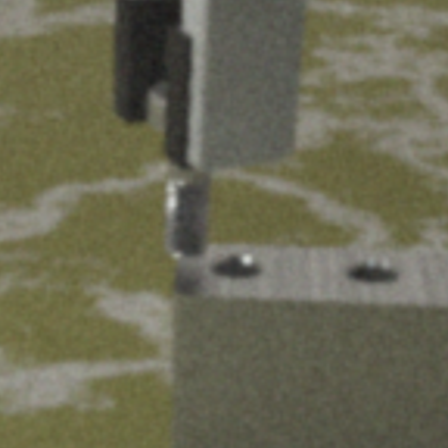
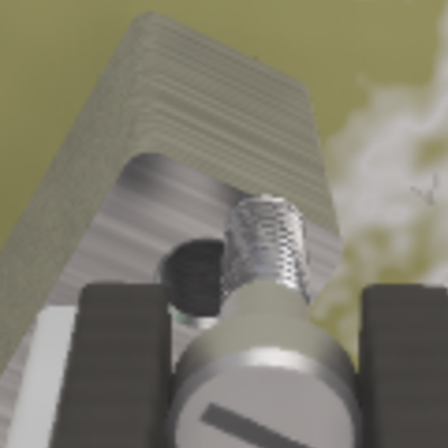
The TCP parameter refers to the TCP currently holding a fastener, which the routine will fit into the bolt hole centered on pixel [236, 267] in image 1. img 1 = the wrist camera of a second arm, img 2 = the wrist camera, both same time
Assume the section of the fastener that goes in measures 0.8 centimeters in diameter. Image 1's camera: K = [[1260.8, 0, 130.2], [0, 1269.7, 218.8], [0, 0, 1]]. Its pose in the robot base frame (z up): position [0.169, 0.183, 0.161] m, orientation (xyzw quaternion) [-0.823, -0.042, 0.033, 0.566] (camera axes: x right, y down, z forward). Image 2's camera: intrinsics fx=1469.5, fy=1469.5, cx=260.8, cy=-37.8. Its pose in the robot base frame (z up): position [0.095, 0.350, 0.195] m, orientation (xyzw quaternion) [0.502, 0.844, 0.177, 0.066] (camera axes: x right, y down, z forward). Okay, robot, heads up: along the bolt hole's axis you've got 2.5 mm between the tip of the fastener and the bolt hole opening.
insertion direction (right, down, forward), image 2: [-0.07, -0.36, 0.93]
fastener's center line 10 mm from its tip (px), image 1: (188, 198)

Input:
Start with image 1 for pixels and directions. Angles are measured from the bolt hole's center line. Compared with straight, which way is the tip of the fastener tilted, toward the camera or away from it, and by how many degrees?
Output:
Away from the camera, 3.7°

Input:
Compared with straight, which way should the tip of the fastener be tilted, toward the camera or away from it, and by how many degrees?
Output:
Toward the camera, 3.7°
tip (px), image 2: (265, 229)

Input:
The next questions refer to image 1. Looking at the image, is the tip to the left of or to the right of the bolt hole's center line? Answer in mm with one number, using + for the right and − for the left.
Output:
-9.3

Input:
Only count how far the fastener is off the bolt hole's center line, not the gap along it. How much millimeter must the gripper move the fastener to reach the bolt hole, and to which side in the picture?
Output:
9.3 mm to the right
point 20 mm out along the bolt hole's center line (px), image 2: (213, 415)
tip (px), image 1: (185, 249)
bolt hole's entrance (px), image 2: (205, 283)

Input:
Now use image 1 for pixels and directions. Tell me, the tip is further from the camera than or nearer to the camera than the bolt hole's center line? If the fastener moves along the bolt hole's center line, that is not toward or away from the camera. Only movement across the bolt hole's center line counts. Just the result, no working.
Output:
further

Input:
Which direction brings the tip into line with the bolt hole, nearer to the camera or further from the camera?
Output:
nearer
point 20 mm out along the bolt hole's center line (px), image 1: (239, 160)
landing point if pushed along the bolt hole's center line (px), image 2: (264, 215)
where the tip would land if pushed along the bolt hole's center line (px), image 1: (185, 262)
